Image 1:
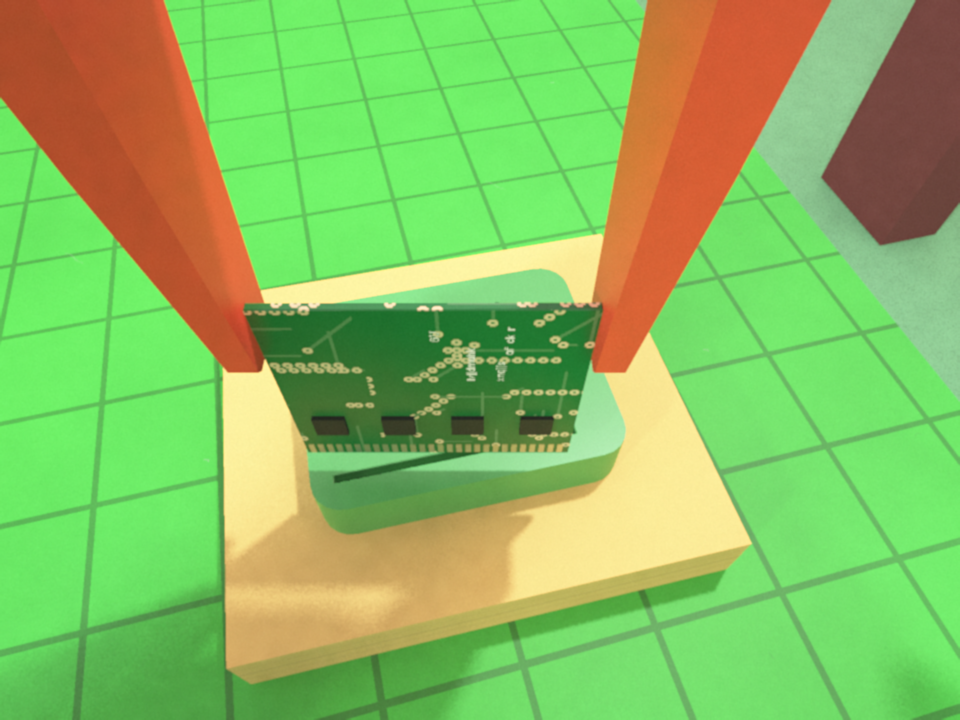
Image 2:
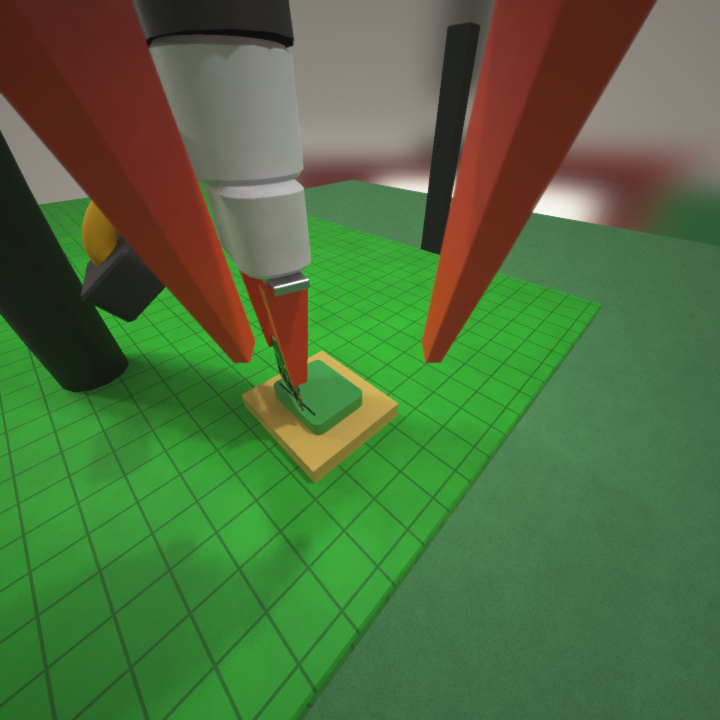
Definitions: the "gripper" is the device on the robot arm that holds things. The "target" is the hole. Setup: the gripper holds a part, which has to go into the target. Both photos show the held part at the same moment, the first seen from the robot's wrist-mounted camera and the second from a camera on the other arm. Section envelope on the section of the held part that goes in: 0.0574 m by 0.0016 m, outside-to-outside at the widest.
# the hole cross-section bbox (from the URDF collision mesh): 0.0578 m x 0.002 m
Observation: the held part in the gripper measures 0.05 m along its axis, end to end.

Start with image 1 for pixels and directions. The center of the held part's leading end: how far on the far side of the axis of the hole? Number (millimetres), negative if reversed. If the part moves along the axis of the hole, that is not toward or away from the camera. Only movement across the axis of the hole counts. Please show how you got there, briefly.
Image 1: leading end at x=438, y=449, hole at x=457, y=453
Image 2: leading end at x=291, y=391, hole at x=296, y=398
Let g be the gap along the axis, d the offset away from image 1's camera, and s the offset to the right in image 1
s ≈ -4.3 mm
In image 1 it looks 1.1 mm out along the axis: 0.46 g + 0.89 d + 0.03 s = 1.1
In image 2 it looks 7.5 mm out along the axis: 0.7 g + 0.24 d - 0.67 s = 7.5
Solving: g = 7.4 mm, d = -2.5 mm
So: -2.5
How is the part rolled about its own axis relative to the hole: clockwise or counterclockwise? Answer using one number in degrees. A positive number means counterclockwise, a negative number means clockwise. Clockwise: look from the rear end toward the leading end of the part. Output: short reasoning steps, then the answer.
Across its leading end, its midline runs from x=313, y=449 to x=563, y=449
Matched to the hole, that would run from x=312, y=475 to x=558, y=424
So it's rolled about 13° clockwise
So: -13
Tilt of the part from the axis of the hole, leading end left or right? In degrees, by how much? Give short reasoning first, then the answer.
Leading end at x=438, y=449
30 mm back along its center line: x=430, y=374
If it were straight, that would be at x=430, y=373
The difference has a component of 0.4 px left
At about 5.44 px/mm, that's 0.4 / 5.44 = 0.1 mm
Its rear end leans asin(0.1 / 30) = 0° that way
So: 0°
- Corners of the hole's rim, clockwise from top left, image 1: x=335, y=474, x=571, y=426, x=574, y=433, x=336, y=482
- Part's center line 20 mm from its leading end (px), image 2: x=287, y=376
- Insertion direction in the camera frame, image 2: [0.00, 0.77, 0.64]
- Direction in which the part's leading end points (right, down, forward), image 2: [0.01, 0.77, 0.64]
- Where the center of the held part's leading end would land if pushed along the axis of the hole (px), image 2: x=292, y=397
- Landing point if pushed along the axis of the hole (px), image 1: x=439, y=464
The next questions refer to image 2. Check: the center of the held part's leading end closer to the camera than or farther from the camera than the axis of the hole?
Farther
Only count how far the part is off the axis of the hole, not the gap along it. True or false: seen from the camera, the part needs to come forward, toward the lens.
True
